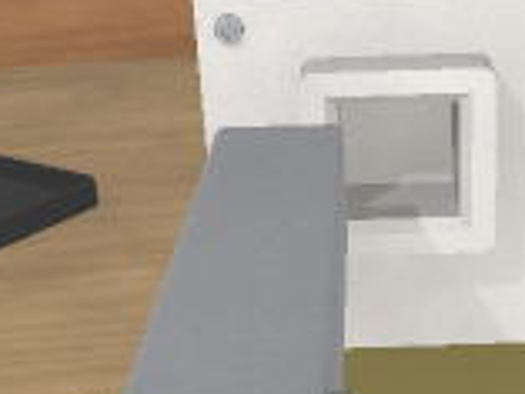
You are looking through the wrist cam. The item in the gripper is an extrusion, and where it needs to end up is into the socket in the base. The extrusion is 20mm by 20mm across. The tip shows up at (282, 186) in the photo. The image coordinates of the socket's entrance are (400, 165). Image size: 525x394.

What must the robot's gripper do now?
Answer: Shift the extrusion 19.1 mm right. Then slide it straight in.
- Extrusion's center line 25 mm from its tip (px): (272, 243)
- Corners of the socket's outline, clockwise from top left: (336, 108), (460, 104), (460, 220), (341, 224)
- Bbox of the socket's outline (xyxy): [336, 104, 460, 224]
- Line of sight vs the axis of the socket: 19°
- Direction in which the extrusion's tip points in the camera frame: [-0.02, -0.44, 0.90]
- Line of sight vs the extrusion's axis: 19°
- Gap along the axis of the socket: 12.0 mm
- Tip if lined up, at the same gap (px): (402, 190)
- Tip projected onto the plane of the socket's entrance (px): (285, 162)
